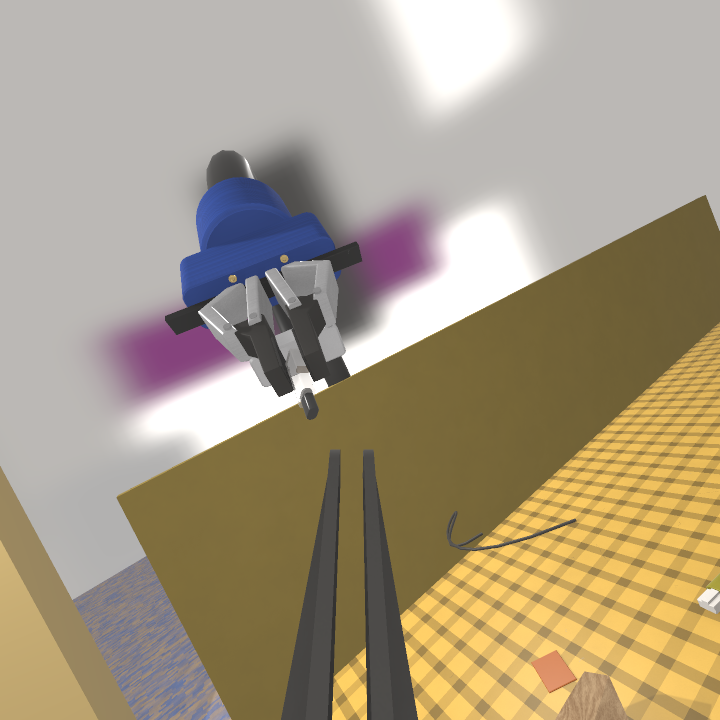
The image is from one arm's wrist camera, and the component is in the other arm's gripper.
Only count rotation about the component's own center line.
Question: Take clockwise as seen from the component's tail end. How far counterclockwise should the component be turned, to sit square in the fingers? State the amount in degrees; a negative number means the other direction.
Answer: -31

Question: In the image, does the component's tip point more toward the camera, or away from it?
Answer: toward

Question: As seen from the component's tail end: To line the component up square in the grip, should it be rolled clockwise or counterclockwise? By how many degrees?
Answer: clockwise, 31°

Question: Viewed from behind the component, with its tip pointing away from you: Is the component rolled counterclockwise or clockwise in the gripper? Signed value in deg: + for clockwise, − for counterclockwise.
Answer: -31
